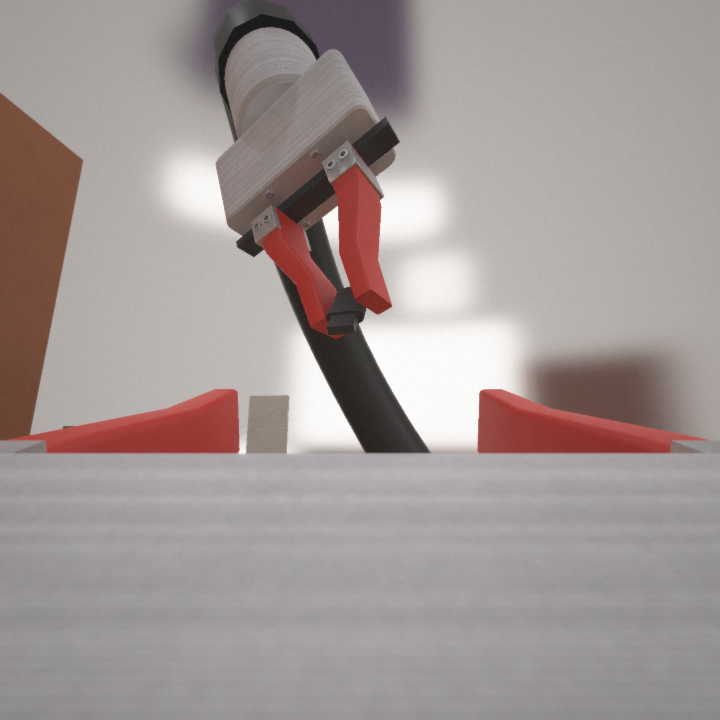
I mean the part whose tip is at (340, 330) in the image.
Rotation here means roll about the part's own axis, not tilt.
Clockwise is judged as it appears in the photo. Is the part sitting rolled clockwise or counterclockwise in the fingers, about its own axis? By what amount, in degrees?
25° clockwise

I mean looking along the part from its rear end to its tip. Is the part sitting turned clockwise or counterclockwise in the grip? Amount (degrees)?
25° counterclockwise

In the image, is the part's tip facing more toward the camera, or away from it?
toward

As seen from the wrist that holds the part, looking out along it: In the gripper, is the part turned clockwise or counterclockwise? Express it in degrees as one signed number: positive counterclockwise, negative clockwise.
25
